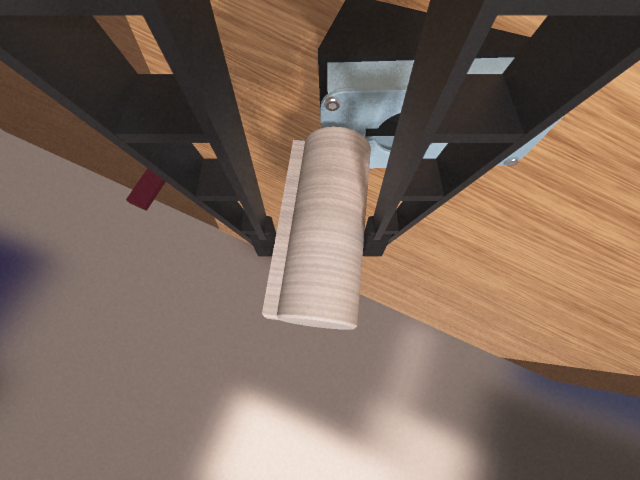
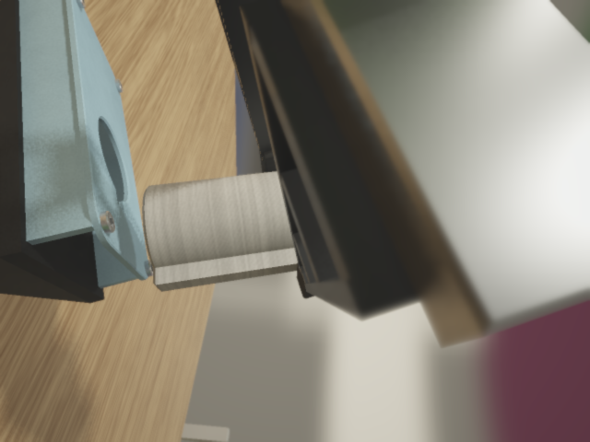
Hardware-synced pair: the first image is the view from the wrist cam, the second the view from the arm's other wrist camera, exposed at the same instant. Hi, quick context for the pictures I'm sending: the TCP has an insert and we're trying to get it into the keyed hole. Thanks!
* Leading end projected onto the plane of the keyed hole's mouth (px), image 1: (337, 130)
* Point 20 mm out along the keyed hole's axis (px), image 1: (412, 169)
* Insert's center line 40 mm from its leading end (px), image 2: (267, 216)
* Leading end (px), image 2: (154, 230)
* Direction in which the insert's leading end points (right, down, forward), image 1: [0.12, -0.93, 0.34]
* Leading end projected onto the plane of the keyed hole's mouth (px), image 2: (123, 238)
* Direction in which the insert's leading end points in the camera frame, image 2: [-0.98, 0.13, -0.15]
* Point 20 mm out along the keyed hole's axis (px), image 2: (167, 150)
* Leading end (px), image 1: (337, 147)

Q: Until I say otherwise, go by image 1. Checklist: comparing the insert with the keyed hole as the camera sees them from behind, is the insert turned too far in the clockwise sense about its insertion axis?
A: Yes

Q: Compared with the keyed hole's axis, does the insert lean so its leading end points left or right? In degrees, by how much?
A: Right, 7°
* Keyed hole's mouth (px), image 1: (408, 135)

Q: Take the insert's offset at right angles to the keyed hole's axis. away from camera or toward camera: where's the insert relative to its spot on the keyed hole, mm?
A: toward camera, 11.0 mm

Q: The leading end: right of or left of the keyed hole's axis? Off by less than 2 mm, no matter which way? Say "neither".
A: Left
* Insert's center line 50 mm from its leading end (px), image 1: (325, 246)
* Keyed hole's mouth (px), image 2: (115, 160)
